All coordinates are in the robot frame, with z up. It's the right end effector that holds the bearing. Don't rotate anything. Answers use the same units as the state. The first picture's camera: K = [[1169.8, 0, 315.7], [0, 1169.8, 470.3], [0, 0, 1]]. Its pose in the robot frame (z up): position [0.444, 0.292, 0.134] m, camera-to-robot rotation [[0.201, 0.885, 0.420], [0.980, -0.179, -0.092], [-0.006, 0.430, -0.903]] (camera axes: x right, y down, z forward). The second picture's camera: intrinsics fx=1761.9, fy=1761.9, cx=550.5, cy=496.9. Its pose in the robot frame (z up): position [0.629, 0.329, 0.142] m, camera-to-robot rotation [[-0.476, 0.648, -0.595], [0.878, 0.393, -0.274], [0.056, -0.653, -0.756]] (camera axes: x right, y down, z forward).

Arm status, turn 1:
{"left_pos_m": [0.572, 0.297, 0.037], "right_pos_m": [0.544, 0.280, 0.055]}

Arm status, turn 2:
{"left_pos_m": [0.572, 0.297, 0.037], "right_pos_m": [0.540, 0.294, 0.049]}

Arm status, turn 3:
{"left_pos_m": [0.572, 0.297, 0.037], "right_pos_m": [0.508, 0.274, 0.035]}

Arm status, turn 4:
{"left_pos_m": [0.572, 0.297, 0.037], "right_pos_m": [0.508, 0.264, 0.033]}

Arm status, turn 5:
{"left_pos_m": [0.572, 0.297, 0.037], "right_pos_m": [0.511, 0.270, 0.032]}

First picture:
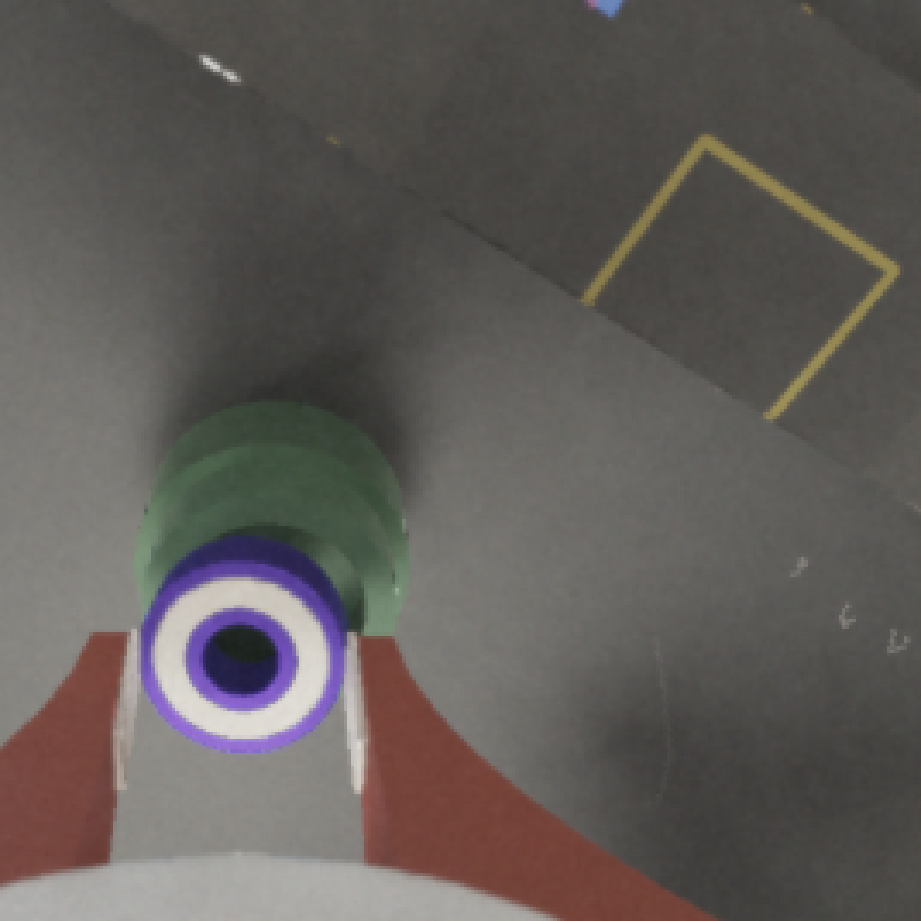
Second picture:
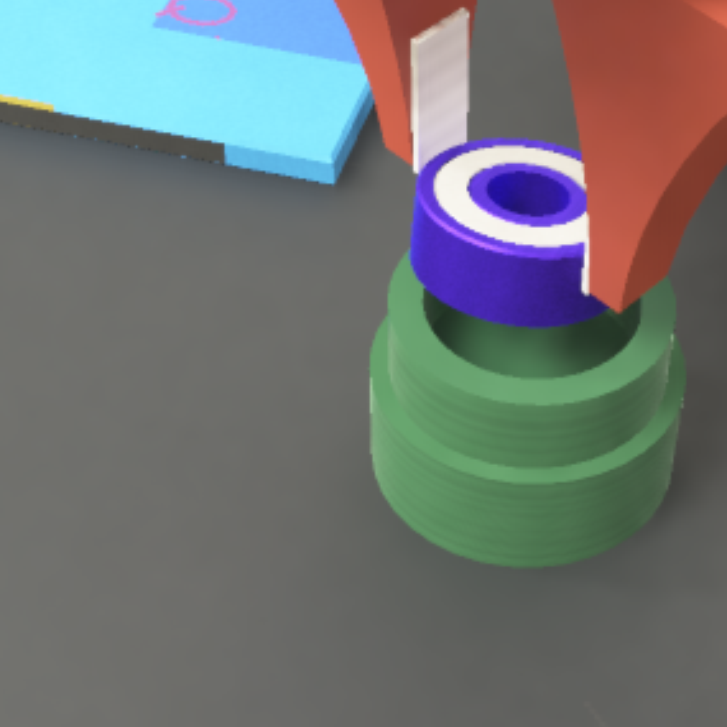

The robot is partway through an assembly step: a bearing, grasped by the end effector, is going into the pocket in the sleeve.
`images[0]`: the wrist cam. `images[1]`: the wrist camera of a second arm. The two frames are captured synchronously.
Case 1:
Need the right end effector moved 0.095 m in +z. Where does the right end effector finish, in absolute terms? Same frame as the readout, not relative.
[0.511, 0.270, 0.127]
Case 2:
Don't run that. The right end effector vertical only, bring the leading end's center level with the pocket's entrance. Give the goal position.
[0.511, 0.270, 0.028]
